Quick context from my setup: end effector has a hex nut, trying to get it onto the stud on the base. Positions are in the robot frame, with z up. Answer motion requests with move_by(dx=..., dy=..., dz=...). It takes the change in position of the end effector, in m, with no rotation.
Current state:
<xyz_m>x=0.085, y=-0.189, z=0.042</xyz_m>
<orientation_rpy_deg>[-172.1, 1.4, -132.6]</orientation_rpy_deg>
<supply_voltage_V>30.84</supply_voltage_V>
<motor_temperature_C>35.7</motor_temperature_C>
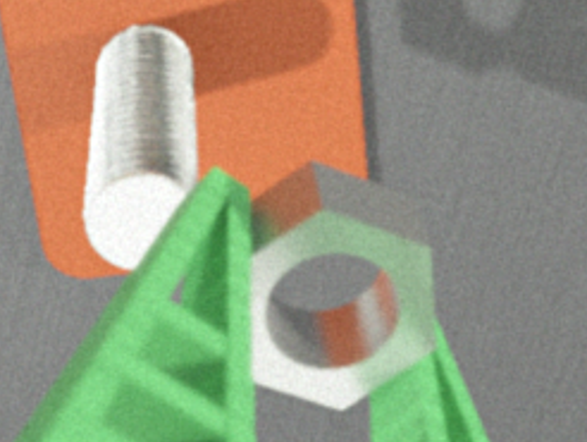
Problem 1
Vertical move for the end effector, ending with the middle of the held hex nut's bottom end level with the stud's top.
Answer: move_by(dx=0.000, dy=0.000, dz=-0.006)
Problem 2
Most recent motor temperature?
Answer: 35.7 C
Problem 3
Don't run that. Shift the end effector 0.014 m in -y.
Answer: move_by(dx=0.000, dy=-0.014, dz=0.000)
